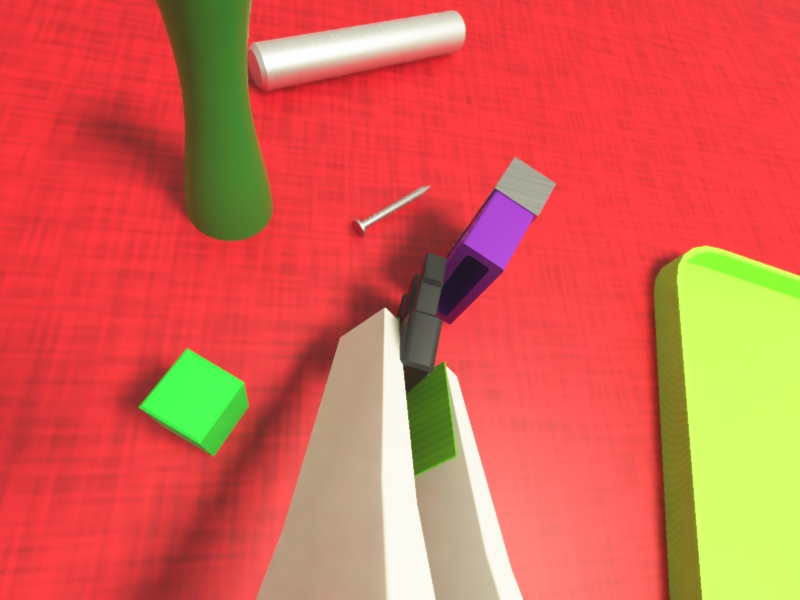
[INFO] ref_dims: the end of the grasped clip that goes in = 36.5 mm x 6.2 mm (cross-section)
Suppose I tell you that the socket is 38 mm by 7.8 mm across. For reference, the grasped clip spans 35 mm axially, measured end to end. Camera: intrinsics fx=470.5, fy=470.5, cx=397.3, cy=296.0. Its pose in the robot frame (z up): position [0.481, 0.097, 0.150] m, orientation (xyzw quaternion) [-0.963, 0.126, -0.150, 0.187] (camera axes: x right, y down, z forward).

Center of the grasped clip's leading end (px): (422, 280)
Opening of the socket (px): (455, 289)
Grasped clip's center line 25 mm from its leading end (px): (406, 354)
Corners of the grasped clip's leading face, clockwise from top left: (427, 252), (447, 258), (418, 302), (401, 297)
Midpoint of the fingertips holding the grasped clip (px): (400, 354)
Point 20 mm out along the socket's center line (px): (425, 337)
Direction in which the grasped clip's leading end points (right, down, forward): [0.21, -0.88, 0.43]
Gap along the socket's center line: 4.2 mm
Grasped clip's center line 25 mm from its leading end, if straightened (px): (381, 341)
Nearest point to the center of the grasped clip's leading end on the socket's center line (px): (449, 298)
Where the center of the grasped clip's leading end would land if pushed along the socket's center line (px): (428, 270)
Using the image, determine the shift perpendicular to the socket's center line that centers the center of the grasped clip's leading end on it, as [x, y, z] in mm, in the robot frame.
[6.8, -7.8, -0.3]
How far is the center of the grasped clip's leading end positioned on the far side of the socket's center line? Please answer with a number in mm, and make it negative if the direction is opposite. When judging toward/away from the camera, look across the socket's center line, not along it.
-0.7
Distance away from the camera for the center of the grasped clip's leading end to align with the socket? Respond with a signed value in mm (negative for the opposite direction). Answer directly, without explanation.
0.7
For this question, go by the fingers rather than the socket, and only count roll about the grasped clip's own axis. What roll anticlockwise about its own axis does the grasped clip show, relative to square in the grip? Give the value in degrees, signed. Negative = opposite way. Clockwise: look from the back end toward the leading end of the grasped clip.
32
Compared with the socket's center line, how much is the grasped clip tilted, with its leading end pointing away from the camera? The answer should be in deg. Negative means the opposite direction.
-2
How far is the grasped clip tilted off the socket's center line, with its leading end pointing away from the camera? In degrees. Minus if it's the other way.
-2
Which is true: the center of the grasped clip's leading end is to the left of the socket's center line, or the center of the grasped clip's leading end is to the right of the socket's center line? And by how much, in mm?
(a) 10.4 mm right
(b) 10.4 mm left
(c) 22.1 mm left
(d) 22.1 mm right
b
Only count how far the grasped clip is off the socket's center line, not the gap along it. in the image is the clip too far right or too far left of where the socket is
too far left
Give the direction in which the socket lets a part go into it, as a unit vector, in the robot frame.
[0.75, 0.66, 0.00]
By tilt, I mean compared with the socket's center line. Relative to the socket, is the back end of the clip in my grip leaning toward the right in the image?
Yes
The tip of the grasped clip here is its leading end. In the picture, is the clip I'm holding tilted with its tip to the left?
Yes
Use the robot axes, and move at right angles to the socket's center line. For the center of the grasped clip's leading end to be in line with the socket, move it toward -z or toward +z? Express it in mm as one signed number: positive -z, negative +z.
0.3
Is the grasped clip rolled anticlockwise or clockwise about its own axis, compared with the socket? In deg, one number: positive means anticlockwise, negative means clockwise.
1
